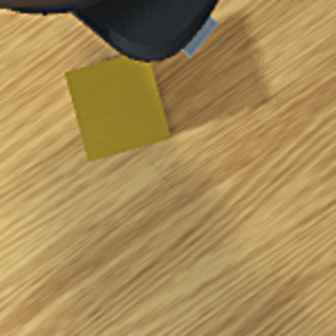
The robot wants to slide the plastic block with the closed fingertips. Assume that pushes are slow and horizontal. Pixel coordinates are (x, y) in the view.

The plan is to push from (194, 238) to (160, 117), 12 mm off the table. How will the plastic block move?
It slides, and turns counterclockwise by about 40° (seen from above).
